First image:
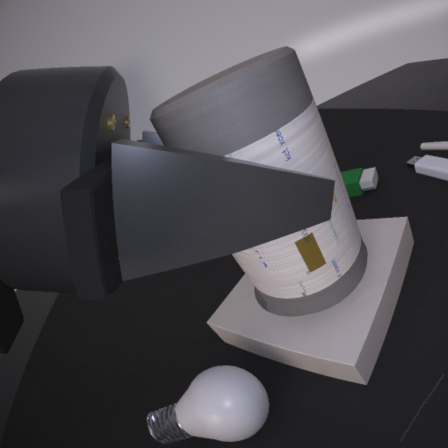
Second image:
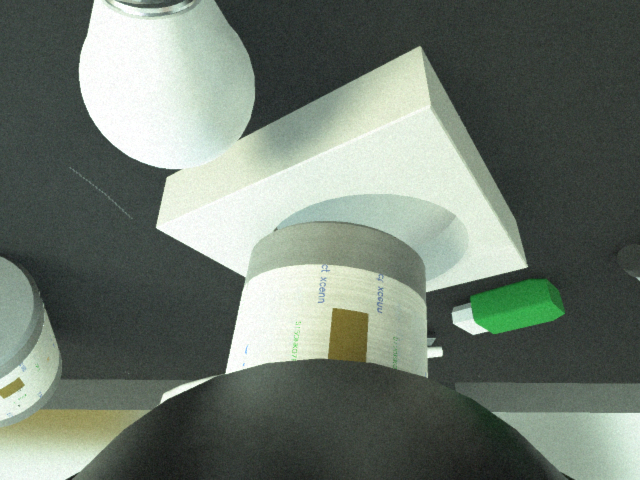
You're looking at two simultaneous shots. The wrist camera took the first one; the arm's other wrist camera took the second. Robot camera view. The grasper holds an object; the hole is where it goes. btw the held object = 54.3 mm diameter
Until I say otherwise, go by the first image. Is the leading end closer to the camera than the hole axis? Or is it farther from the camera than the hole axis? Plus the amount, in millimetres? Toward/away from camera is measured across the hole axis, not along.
9.3 mm closer
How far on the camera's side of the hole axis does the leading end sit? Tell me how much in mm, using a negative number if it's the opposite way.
9.3
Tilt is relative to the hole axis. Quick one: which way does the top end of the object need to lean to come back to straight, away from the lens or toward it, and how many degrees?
Away from the lens, 5.8°
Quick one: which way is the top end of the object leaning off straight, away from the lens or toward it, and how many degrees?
Toward the lens, 5.8°
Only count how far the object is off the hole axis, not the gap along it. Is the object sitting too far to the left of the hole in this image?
No
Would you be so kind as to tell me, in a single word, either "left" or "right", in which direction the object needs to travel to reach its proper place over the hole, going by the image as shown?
left
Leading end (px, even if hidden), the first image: (312, 269)
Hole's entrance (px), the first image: (308, 267)
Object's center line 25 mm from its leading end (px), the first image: (294, 233)
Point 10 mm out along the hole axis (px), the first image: (300, 253)
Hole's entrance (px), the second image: (366, 252)
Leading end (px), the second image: (337, 265)
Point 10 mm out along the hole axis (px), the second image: (368, 281)
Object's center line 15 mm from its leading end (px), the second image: (333, 309)
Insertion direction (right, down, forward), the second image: [0.00, -0.86, 0.51]
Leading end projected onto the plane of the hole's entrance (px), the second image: (336, 252)
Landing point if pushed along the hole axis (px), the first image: (316, 276)
